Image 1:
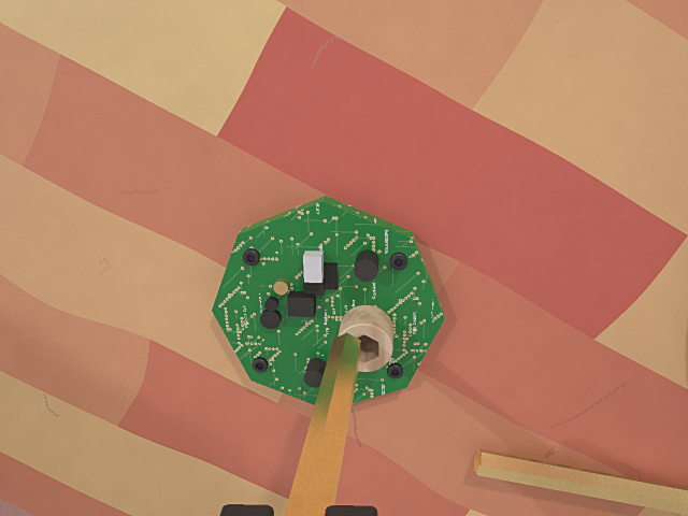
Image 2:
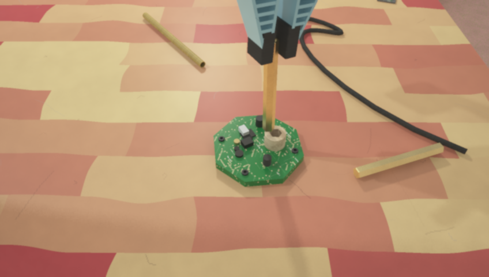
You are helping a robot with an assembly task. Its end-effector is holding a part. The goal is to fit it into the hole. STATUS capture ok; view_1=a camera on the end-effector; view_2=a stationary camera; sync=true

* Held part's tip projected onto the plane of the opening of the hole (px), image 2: (268, 132)
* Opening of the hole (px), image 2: (275, 132)
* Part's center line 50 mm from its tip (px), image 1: (319, 467)

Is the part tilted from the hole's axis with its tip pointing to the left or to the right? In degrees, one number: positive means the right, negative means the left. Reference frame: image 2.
2.1
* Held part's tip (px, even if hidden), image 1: (347, 345)
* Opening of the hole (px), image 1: (364, 348)

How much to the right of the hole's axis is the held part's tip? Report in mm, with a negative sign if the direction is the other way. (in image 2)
-6

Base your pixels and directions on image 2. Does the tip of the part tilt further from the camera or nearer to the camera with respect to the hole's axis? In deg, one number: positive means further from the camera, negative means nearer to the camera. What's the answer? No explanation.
-0.5
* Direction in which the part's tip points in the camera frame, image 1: [0.12, -0.35, 0.93]
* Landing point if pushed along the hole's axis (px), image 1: (348, 338)
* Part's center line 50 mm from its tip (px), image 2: (270, 76)

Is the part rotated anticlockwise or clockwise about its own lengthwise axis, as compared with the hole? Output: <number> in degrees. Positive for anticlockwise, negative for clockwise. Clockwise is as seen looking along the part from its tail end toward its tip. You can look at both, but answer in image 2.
0.0
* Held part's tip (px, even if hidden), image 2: (268, 128)
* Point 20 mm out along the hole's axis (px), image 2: (277, 114)
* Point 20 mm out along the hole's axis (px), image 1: (359, 389)
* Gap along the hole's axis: 4 mm
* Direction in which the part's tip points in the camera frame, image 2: [0.03, 0.69, 0.73]
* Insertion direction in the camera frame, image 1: [0.09, -0.38, 0.92]
